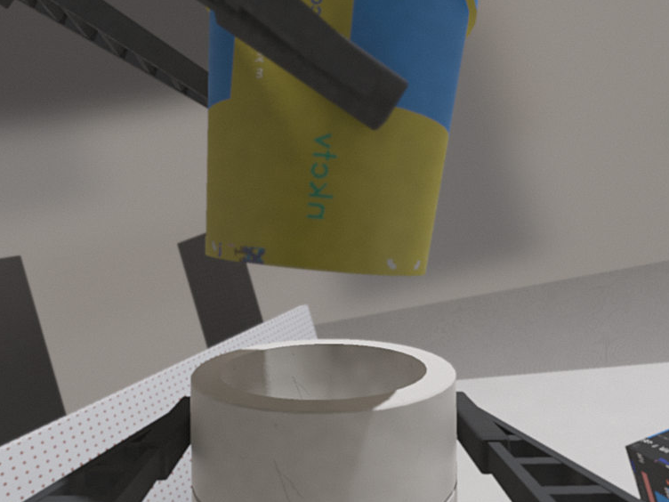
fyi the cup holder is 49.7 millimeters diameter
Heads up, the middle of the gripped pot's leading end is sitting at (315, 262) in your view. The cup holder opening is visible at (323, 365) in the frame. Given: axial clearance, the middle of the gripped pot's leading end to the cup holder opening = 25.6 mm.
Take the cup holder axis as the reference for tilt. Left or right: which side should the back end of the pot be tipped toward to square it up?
Left
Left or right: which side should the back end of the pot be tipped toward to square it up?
Left
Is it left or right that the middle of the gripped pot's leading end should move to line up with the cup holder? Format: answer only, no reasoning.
Right
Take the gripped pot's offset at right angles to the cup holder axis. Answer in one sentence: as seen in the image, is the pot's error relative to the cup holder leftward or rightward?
Its error is leftward.
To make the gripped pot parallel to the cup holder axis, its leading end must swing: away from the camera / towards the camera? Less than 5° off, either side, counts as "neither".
neither
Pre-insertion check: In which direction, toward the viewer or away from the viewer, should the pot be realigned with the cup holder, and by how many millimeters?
Away from the viewer, 14 mm
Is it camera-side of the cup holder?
Yes.
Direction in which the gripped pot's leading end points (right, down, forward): [-0.09, 1.00, 0.01]
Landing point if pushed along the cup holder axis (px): (317, 382)
